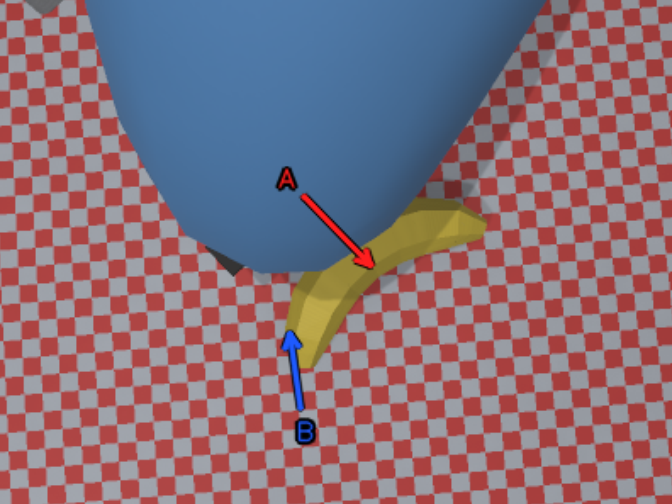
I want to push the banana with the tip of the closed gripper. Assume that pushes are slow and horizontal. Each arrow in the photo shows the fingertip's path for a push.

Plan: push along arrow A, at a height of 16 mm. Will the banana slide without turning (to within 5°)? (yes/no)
yes
